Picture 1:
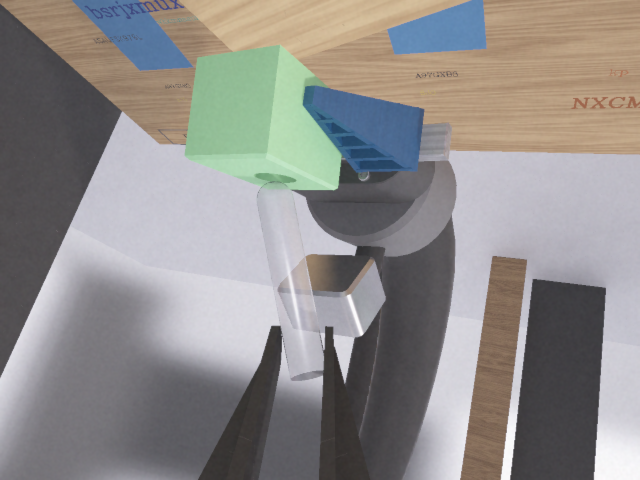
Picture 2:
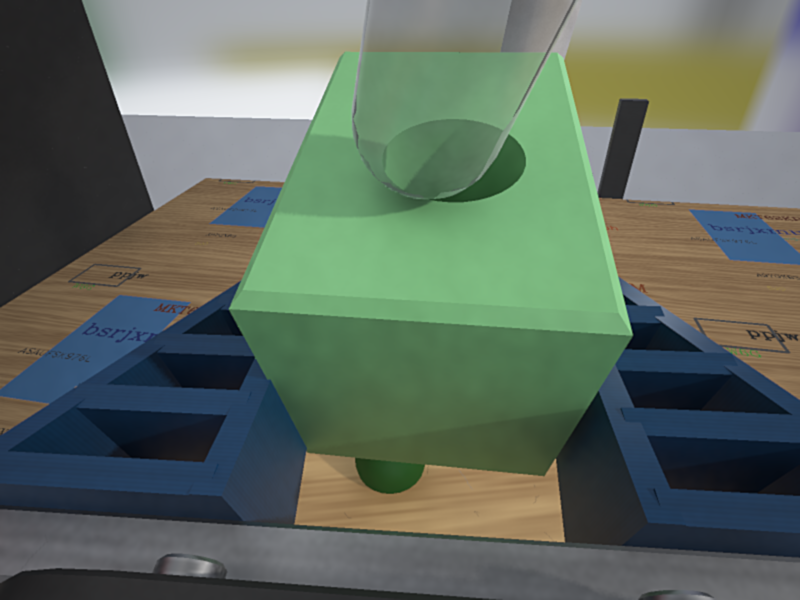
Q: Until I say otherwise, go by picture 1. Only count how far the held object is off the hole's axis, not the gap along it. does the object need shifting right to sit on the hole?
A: yes
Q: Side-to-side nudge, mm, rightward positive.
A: 1.0 mm
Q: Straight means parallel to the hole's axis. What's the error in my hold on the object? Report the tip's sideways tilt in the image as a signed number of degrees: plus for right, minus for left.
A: -17°
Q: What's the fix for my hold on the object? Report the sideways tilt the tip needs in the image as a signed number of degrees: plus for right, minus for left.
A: 17°
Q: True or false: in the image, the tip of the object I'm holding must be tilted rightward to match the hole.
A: True
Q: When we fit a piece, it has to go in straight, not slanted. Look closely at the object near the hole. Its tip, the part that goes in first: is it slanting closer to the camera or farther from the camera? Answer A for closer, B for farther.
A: B
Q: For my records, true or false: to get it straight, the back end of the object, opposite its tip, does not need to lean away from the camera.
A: False
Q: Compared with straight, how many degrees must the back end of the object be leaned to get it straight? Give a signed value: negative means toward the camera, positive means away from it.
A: +2°
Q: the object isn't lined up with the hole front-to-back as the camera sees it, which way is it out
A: back, away from the camera
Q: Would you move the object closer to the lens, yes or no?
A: Yes
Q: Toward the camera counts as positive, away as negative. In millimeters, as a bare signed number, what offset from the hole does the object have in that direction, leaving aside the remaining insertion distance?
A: -5.6
